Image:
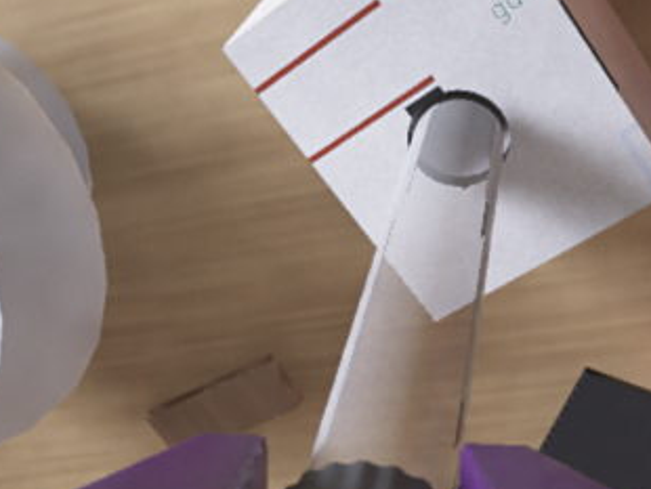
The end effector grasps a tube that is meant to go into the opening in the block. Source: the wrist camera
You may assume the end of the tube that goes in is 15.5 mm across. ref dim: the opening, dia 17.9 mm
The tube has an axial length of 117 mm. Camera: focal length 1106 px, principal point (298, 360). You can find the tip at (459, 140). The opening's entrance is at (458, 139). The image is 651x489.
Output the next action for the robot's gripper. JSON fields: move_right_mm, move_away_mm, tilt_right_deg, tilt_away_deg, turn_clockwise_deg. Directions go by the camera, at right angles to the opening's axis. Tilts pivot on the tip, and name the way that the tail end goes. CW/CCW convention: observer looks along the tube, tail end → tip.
{"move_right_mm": -0.2, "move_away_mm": 0.8, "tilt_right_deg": 0, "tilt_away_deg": 0, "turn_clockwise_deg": 0}
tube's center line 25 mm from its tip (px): (445, 202)
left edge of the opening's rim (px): (408, 129)
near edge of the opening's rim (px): (469, 90)
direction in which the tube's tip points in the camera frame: [0.20, -0.54, 0.82]
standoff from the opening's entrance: 2.5 mm
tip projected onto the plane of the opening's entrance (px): (460, 135)
